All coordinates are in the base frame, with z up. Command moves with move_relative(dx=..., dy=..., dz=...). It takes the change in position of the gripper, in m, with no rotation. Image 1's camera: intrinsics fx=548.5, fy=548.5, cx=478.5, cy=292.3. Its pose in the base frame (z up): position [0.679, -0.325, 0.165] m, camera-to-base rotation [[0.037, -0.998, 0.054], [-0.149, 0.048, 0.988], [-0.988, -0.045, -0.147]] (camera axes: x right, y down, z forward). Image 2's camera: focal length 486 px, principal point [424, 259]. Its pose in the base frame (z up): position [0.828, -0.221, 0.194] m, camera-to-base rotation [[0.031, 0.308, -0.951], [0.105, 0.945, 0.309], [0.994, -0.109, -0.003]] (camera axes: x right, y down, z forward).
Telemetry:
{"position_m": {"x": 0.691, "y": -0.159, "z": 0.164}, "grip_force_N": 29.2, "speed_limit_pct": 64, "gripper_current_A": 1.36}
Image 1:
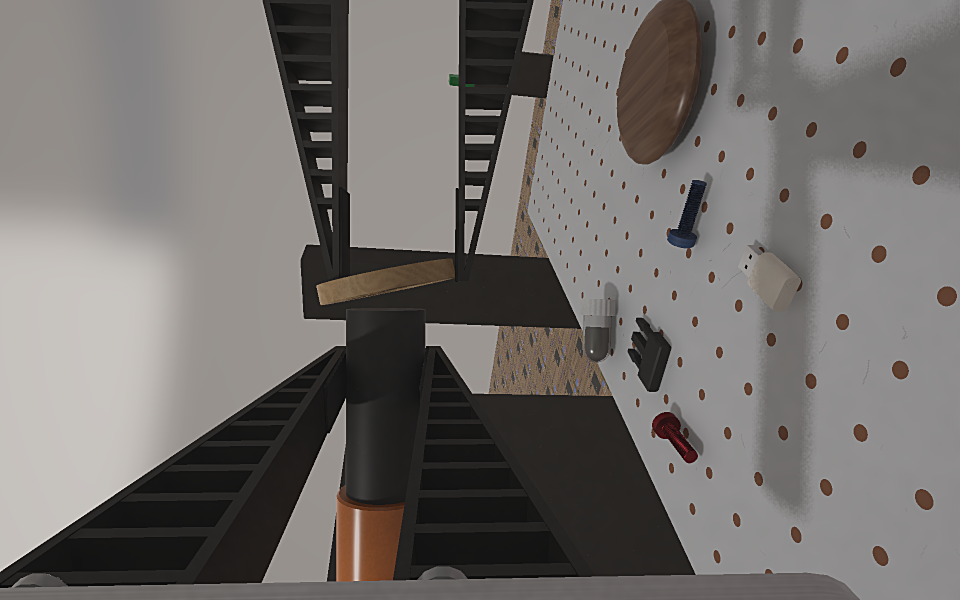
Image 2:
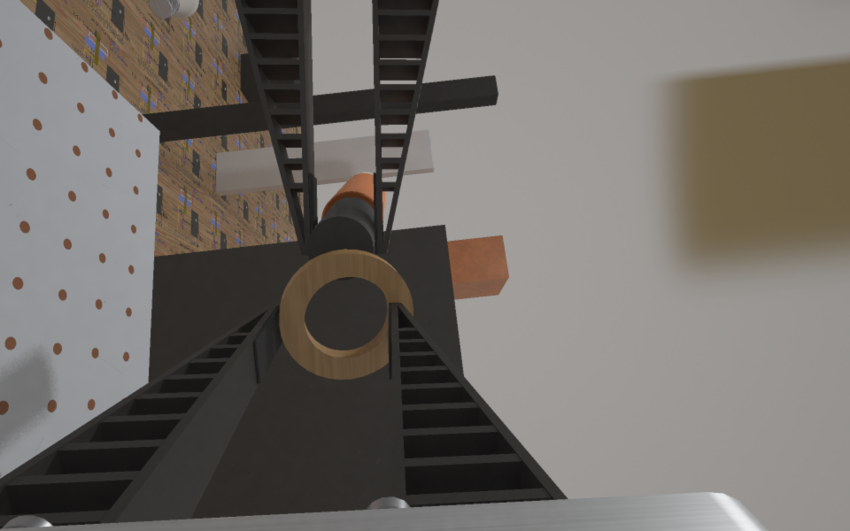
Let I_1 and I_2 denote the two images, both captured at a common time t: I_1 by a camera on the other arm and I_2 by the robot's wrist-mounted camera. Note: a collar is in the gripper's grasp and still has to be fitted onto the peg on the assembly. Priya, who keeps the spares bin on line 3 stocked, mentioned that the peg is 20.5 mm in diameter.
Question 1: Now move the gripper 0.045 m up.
move_relative(dx=0.000, dy=0.000, dz=0.045)

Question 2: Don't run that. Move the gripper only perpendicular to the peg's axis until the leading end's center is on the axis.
move_relative(dx=-0.001, dy=-0.019, dz=0.001)
